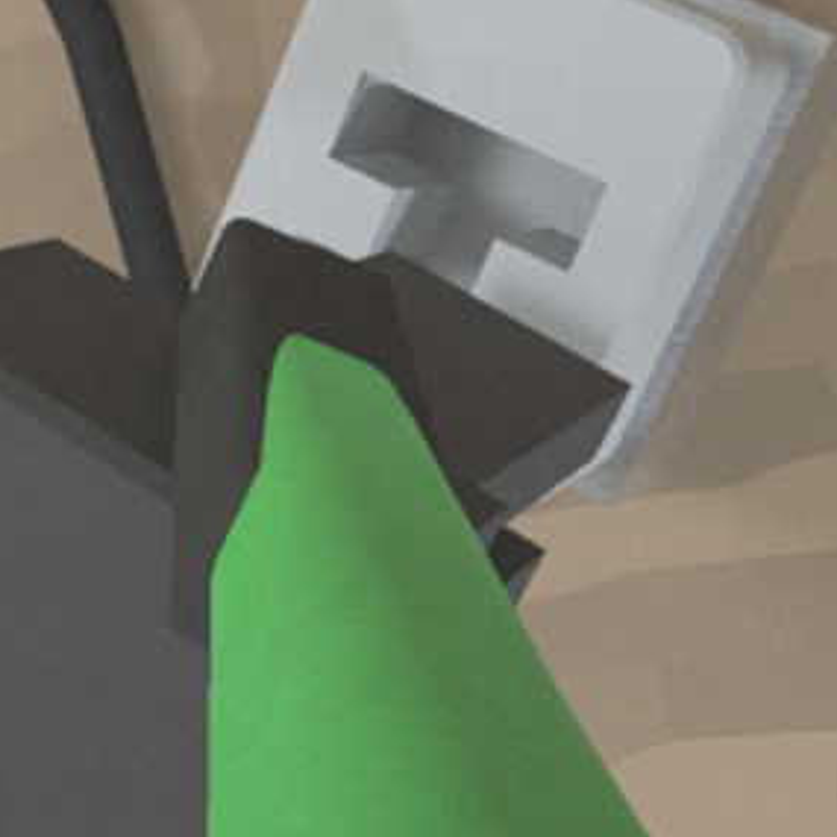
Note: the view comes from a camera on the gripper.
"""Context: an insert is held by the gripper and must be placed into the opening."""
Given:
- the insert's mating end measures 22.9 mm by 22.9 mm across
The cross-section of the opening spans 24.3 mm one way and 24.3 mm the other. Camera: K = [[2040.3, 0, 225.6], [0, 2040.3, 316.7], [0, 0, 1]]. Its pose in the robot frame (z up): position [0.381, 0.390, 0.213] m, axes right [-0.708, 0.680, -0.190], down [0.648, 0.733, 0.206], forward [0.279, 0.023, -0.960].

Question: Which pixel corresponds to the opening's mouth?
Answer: (428, 252)
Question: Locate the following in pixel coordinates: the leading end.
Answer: (450, 434)
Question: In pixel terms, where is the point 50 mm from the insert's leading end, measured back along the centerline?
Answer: (177, 588)
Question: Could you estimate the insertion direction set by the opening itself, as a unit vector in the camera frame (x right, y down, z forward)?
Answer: [0.42, -0.10, 0.90]
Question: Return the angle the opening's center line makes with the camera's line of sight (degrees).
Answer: 19 degrees
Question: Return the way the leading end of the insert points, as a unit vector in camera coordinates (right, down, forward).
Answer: [0.43, -0.14, 0.89]
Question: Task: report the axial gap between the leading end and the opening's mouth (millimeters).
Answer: 10.8 mm
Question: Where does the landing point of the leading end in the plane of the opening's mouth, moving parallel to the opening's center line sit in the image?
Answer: (489, 416)
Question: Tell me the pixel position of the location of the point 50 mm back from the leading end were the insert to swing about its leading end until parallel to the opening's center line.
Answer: (190, 557)
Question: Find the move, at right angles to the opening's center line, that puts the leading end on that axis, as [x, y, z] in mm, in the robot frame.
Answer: [-5.4, -14.2, -2.8]
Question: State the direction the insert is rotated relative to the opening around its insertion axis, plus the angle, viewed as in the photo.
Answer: clockwise, 3°
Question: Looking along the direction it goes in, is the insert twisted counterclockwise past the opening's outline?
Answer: No.
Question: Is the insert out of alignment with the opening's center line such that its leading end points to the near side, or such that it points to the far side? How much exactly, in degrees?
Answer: near side, 2 degrees
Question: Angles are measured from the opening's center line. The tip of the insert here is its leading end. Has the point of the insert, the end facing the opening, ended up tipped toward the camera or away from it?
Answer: Toward the camera
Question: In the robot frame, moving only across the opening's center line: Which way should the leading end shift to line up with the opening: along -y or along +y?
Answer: -y
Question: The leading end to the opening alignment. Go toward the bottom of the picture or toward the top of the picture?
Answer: up
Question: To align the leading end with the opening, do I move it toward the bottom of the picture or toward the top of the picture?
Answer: up
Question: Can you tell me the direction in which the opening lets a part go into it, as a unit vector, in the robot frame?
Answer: [-0.11, 0.23, -0.97]
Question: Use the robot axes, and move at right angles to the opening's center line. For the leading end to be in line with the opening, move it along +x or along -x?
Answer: -x
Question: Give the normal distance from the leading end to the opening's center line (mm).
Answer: 15.4 mm
